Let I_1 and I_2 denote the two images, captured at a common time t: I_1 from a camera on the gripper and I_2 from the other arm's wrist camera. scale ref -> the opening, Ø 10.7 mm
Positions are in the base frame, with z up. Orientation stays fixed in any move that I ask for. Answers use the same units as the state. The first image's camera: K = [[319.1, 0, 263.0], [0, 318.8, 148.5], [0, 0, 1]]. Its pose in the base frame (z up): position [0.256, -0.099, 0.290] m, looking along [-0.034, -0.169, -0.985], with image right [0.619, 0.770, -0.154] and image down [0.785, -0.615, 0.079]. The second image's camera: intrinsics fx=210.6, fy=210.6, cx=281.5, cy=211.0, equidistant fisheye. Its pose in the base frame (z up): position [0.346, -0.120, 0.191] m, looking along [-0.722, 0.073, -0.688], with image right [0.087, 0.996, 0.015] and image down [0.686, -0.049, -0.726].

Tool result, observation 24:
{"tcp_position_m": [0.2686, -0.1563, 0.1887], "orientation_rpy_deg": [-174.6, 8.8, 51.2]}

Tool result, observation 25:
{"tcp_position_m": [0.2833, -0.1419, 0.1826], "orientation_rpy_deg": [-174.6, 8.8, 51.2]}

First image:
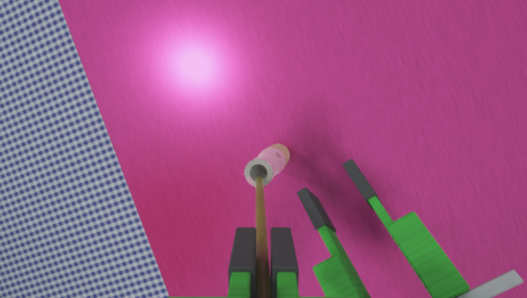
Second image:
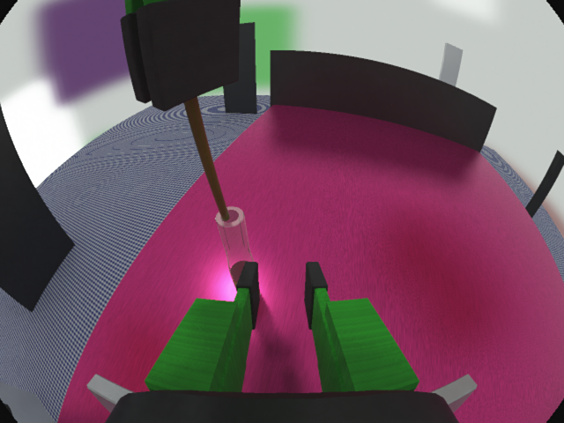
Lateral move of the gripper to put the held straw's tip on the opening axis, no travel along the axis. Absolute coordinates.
[0.2798, -0.1404, 0.1826]
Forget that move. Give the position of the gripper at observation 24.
[0.2686, -0.1563, 0.1887]
